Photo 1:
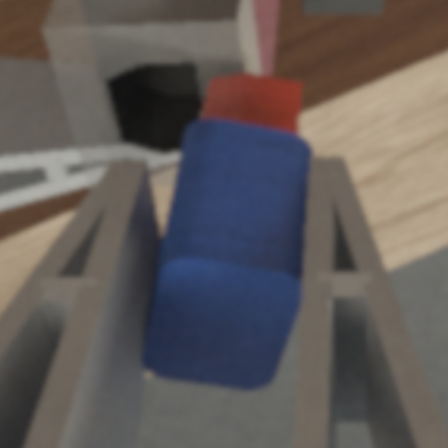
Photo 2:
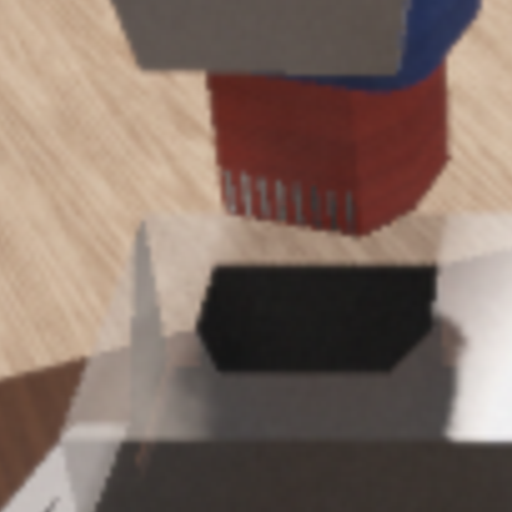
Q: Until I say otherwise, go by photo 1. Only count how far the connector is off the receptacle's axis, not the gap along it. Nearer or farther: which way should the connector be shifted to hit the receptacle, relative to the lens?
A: Farther
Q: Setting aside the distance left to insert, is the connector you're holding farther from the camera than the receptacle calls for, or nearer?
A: Nearer
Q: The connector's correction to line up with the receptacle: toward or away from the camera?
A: Away
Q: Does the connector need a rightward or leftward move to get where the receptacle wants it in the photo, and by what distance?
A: Leftward, 12 mm
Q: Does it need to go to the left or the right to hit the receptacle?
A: left
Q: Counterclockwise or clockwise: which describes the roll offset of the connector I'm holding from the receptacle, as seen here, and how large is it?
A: Clockwise, 17°.
